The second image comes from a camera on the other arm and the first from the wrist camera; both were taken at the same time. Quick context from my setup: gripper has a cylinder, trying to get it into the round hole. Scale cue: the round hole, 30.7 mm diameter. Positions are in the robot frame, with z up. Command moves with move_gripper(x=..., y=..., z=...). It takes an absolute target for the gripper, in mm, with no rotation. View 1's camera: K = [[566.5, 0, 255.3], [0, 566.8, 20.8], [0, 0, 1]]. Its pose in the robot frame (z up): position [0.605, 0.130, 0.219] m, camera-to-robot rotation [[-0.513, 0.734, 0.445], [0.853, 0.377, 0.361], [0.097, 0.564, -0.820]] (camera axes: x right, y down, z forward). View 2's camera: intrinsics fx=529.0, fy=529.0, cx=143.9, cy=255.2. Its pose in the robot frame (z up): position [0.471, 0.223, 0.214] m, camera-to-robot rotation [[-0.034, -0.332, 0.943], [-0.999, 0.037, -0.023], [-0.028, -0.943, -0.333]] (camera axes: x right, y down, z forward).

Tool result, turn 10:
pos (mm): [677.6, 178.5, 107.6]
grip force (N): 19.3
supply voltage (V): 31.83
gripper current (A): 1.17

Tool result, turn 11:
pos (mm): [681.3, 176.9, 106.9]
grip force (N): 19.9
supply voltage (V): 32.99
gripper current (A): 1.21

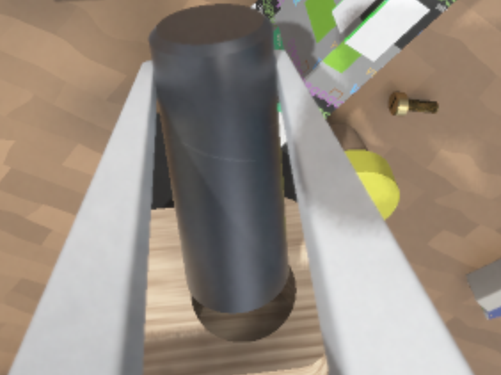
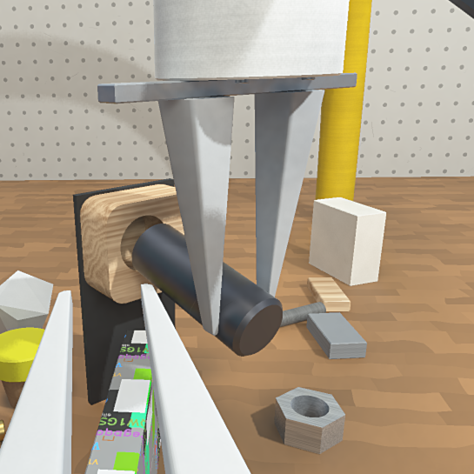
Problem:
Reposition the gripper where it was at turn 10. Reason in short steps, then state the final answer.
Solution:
Now at [681.3, 176.9, 106.9]
Move by [-3.7, 1.6, 0.7]
x: 681.3 - 3.7 = 677.6
y: 176.9 + 1.6 = 178.5
z: 106.9 + 0.7 = 107.6
Final answer: move_gripper(x=677.6, y=178.5, z=107.6)
